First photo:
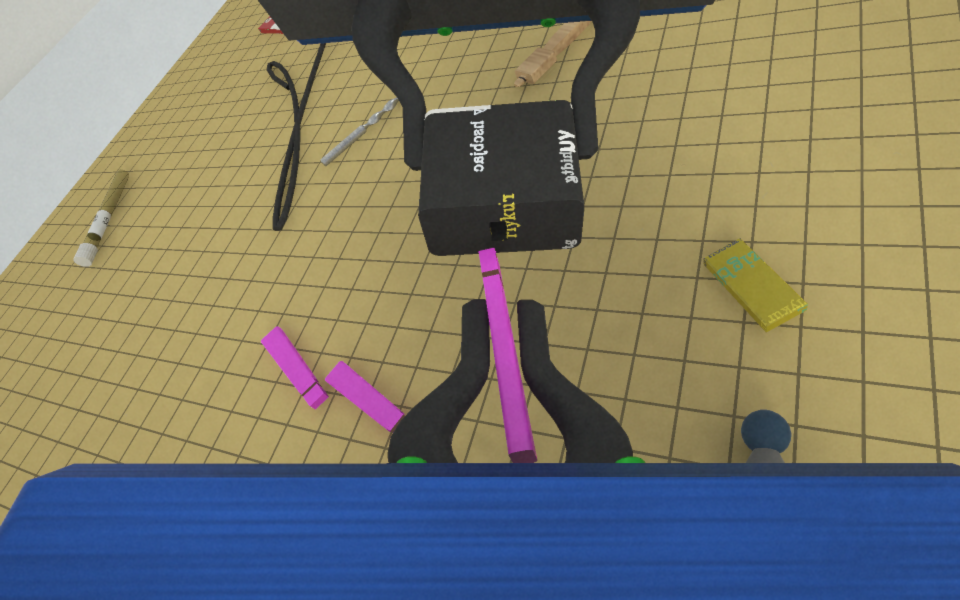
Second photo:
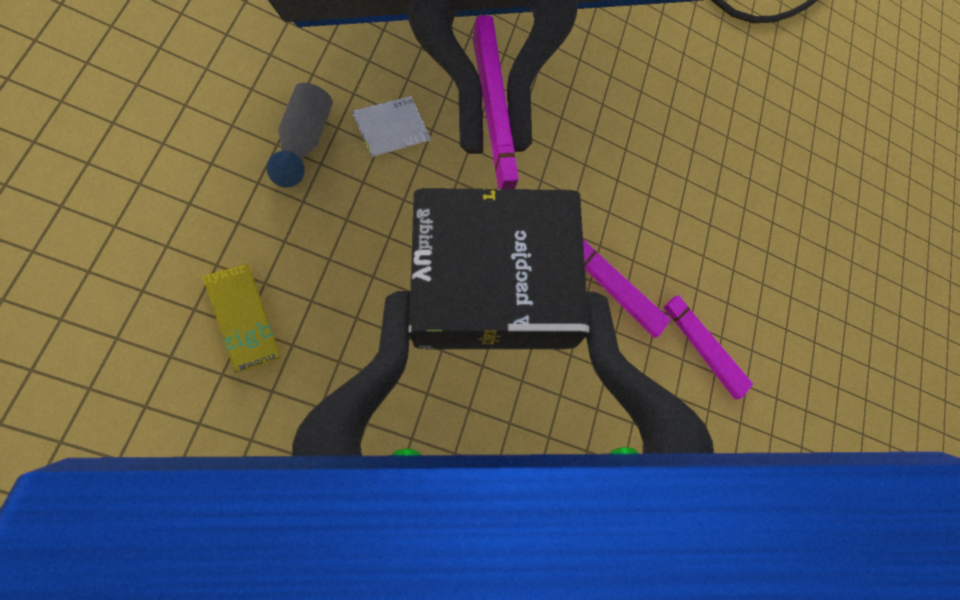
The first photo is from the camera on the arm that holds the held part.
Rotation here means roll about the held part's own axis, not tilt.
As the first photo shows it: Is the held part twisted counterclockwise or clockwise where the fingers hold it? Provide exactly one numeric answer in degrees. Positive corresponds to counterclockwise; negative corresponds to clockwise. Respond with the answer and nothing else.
12
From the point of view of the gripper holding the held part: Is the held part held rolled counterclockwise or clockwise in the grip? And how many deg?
counterclockwise, 12°
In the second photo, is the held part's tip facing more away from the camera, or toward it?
toward
